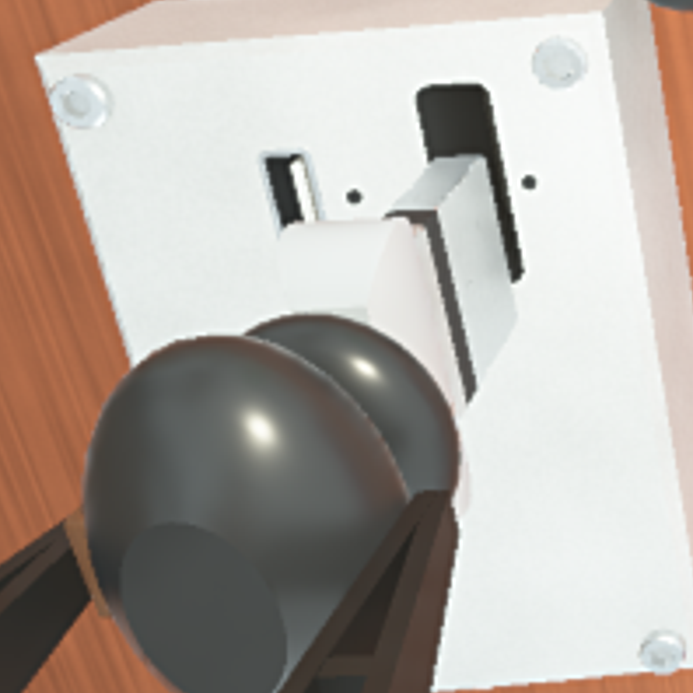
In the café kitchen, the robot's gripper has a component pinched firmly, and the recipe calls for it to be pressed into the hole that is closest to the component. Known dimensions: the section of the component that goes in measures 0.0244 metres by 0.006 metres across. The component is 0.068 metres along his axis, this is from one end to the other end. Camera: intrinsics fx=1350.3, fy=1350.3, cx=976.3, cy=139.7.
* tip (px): (479, 239)
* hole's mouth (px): (470, 187)
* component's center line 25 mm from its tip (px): (404, 343)
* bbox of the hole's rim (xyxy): [411, 80, 527, 288]
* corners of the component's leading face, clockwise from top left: (439, 158), (484, 156), (518, 316), (475, 318)
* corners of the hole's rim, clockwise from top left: (411, 86), (487, 80), (527, 282), (454, 288)
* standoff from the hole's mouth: 1.5 mm
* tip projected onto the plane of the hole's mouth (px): (483, 234)

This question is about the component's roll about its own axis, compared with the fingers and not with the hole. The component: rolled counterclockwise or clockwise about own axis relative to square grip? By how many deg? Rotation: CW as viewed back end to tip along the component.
0°

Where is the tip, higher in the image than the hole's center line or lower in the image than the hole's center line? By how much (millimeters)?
6.6 mm lower

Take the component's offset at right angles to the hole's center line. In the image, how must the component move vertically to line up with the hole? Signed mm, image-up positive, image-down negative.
+6.6 mm

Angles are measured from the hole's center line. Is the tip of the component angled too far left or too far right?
Too far right

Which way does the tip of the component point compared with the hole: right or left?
Right

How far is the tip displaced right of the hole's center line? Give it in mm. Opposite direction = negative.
0.8

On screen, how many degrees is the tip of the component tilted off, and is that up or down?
4°, up
